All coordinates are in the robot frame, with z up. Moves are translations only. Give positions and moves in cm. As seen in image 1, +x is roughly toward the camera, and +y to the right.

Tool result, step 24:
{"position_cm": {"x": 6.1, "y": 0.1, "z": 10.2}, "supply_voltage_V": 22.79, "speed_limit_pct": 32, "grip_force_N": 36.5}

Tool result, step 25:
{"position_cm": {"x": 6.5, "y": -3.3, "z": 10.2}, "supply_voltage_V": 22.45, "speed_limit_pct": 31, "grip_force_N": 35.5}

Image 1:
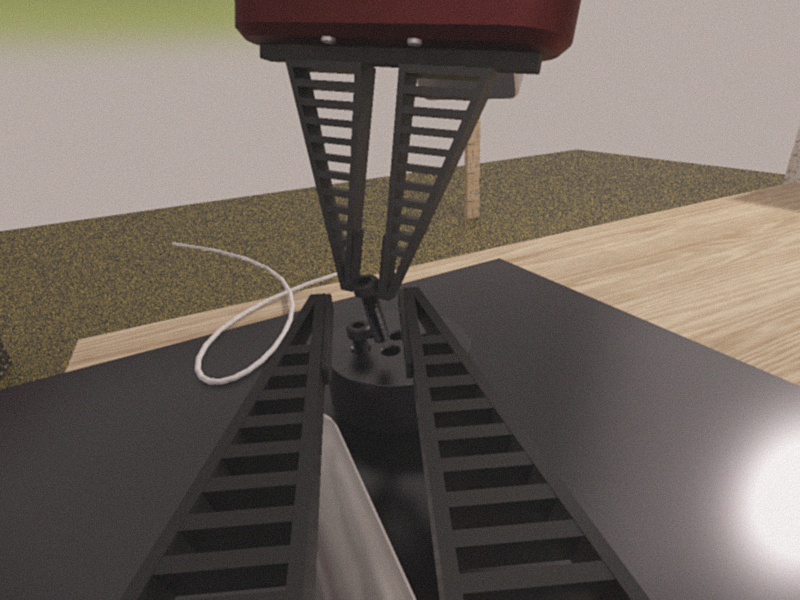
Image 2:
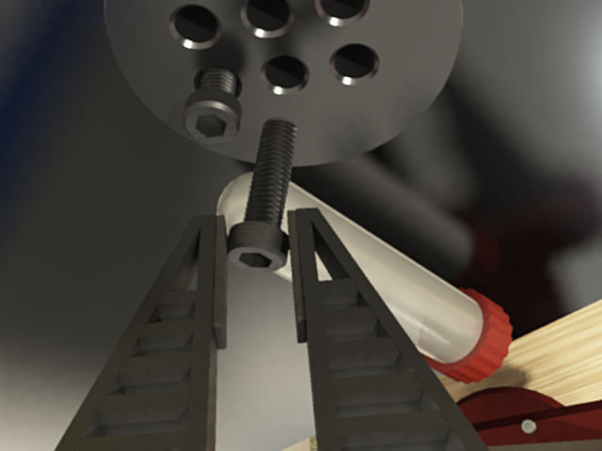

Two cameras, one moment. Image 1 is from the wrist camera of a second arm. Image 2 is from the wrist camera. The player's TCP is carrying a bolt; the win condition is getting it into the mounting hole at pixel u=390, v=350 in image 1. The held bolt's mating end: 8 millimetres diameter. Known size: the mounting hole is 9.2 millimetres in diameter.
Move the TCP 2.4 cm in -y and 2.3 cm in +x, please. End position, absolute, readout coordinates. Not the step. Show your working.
Now at {"x": 6.5, "y": -3.3, "z": 10.2}
Move by {"x": 2.3, "y": -2.4, "z": 0.0}
x: 6.5 + 2.3 = 8.8
y: -3.3 - 2.4 = -5.7
z: 10.2 + 0.0 = 10.2
Answer: {"x": 8.8, "y": -5.7, "z": 10.2}
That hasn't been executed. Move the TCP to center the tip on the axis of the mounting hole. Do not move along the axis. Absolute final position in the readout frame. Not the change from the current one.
{"x": 6.0, "y": -2.9, "z": 10.2}
